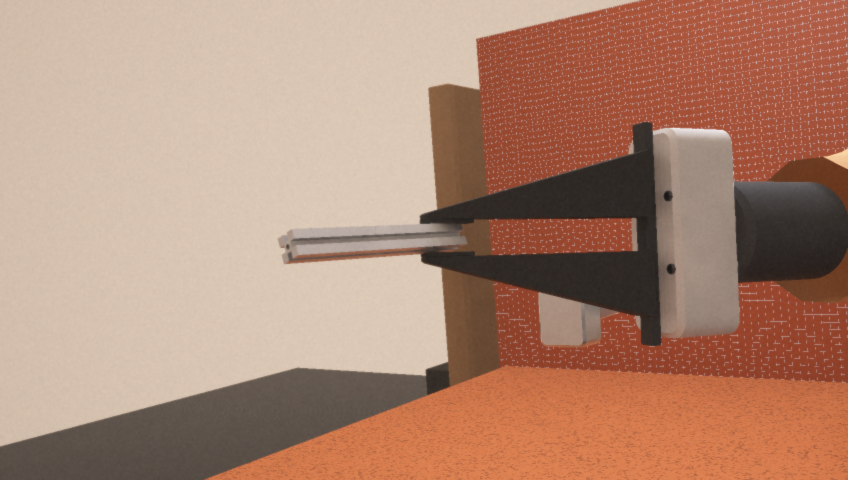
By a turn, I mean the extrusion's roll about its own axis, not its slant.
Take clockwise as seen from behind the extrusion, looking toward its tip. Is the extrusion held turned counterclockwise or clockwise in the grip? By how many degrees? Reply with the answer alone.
clockwise, 18.1 deg

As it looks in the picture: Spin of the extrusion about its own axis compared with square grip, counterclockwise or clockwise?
counterclockwise

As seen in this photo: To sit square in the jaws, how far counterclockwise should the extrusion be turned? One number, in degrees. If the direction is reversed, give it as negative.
-18.1
